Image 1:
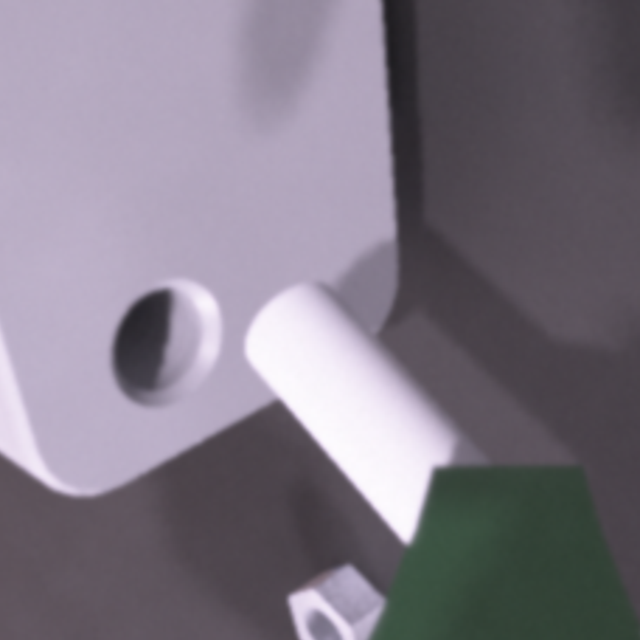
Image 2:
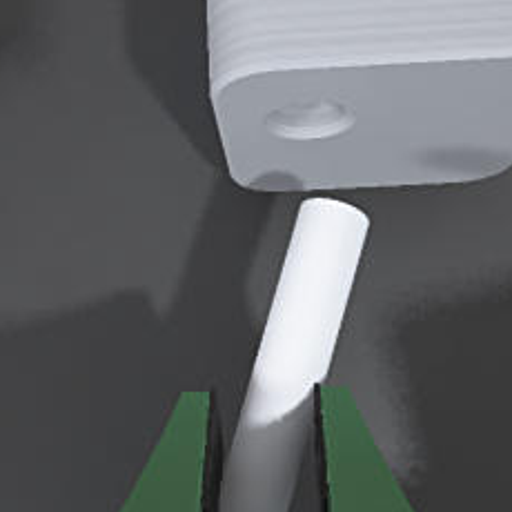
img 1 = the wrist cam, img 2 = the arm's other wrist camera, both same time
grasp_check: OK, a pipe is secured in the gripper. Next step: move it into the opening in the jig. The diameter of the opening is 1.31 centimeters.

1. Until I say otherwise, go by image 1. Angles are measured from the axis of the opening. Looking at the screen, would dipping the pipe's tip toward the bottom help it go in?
Yes
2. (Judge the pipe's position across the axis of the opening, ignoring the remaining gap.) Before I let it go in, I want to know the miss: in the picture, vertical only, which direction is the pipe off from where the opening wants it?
Up
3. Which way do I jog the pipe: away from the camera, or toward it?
toward
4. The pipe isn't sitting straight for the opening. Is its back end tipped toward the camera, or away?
Away
